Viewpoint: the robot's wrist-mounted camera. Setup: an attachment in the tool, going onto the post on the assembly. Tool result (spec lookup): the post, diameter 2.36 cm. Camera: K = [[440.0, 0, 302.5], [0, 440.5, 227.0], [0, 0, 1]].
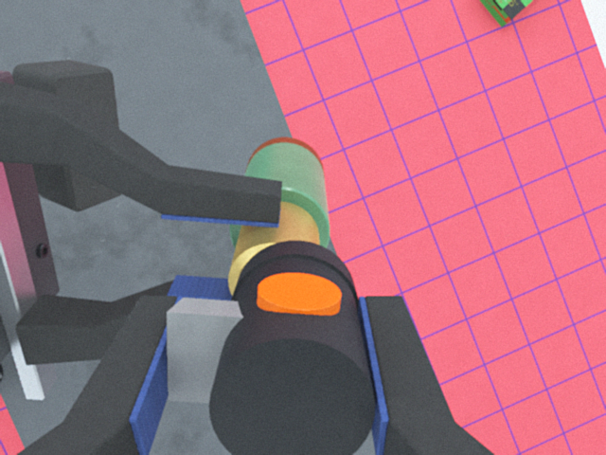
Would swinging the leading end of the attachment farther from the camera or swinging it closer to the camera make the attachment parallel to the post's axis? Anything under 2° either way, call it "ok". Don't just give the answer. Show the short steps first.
If it were straight, the attachment would be seen about 37° from end-on
It's seen about 26° from end-on
Its back end leans 37 - 26 = 11° closer to the camera, so its leading end points farther from the camera
=> closer
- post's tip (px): (274, 288)
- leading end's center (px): (295, 296)
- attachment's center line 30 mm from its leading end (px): (293, 373)
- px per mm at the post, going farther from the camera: 3.3
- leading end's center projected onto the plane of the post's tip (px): (295, 287)
